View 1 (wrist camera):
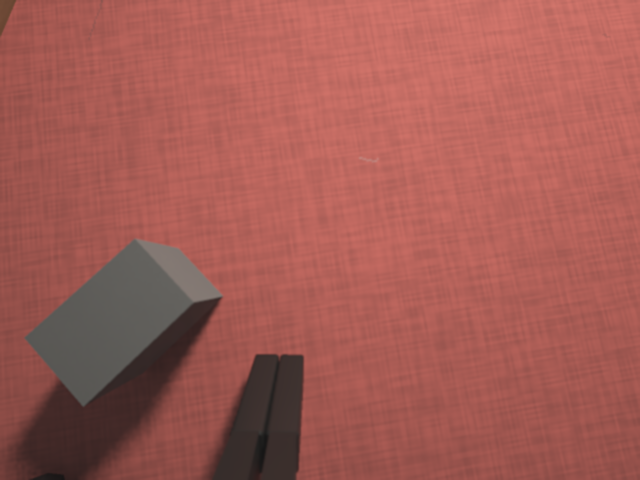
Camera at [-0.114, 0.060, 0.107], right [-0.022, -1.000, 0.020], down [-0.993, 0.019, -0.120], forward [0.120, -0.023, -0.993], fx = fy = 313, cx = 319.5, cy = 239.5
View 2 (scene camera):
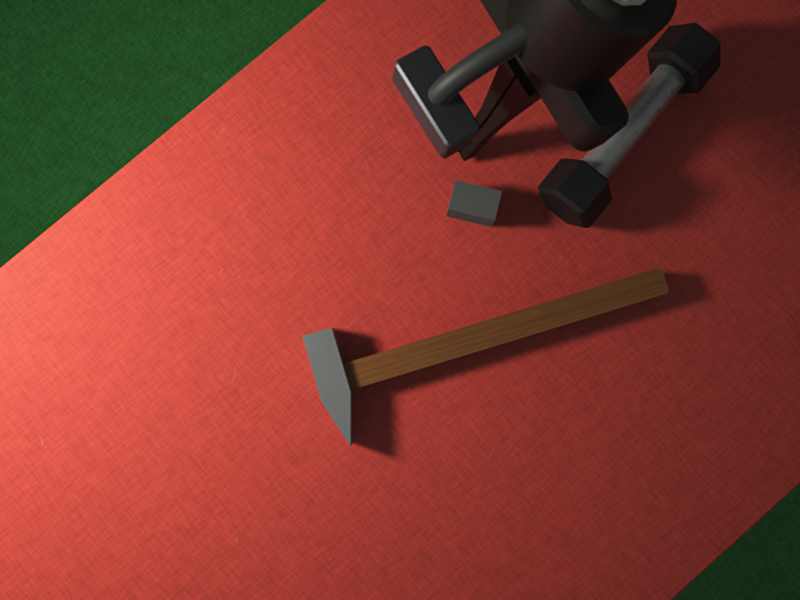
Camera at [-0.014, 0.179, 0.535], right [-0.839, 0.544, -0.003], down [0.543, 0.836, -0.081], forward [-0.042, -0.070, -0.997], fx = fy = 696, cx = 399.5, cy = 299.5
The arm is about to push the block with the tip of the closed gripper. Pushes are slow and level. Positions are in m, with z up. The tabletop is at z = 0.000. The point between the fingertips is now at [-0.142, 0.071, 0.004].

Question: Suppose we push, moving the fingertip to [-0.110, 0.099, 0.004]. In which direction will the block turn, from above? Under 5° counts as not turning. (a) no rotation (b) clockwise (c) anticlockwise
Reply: c
